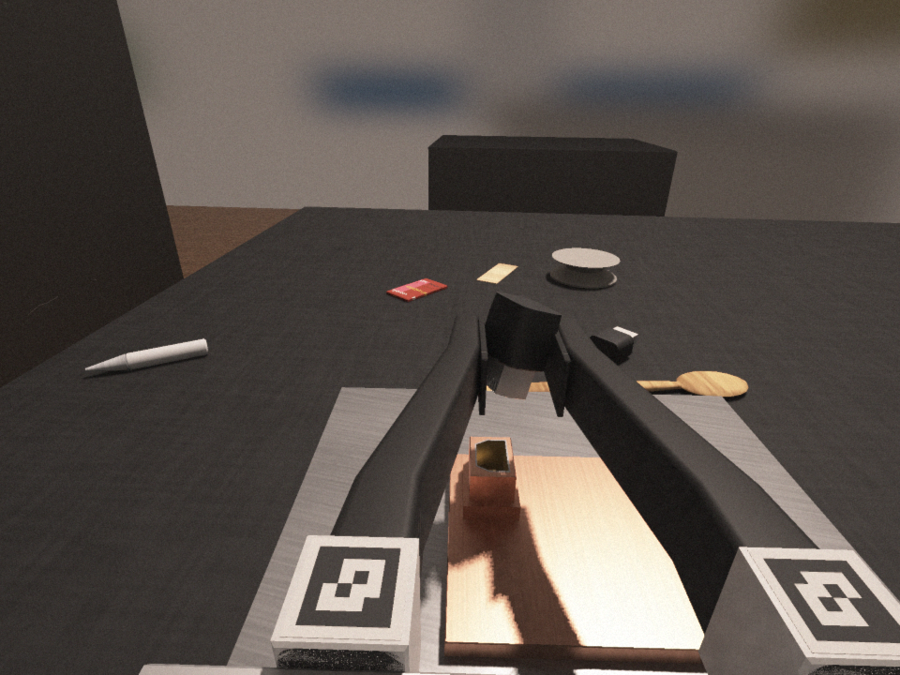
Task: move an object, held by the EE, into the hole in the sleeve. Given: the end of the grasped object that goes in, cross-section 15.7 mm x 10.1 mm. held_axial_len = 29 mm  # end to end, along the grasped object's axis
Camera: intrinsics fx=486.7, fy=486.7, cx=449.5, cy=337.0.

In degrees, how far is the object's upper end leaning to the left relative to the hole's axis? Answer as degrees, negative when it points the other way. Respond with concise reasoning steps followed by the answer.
Tip at (500, 388)
20 mm back along its center line: (519, 330)
If it were straight, that would be at (504, 332)
The difference has a component of 15.1 px to the right
At about 3.23 px/mm, that's 15.1 / 3.23 = 4.7 mm
Its upper end leans asin(4.7 / 20) = 14° that way, so its tip points to the left
Final answer: -14

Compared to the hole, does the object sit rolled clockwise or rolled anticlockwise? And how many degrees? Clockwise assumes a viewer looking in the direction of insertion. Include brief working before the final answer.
Across its tip, its midline runs from (487, 386) to (513, 389)
Matched to the hole, that would run from (485, 384) to (515, 392)
So it's rolled about 23° anticlockwise
Final answer: Anticlockwise, 23 deg

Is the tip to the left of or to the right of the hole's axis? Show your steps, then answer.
Tip at (500, 388), hole at (491, 455)
Gap along the axis ≈ 26.3 mm
Pushed straight in, it lands at (495, 452)
Its miss has a component of 3.9 px to the right
Scale that way ≈ 2.89 px/mm
Offset = 3.9 / 2.89 = 1.3 mm
Final answer: Right

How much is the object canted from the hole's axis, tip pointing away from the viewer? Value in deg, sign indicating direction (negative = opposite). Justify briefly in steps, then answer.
If it were straight, the object would be seen about 58° from end-on
It's seen about 73° from end-on
Its upper end leans 73 - 58 = 15° away from the viewer, so its tip points toward the viewer
Final answer: -15
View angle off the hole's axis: 50 deg
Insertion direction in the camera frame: [-0.01, 0.90, 0.44]
